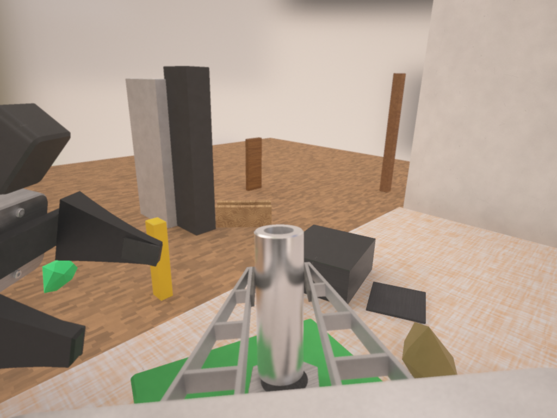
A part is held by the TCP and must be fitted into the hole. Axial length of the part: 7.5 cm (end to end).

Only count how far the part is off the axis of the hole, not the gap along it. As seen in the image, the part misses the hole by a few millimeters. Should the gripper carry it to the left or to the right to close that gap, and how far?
To the right, 1.8 mm
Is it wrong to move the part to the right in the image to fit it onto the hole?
No
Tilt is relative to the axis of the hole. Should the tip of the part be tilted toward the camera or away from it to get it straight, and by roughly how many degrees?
Away from the camera, 2°
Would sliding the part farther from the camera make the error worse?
Yes
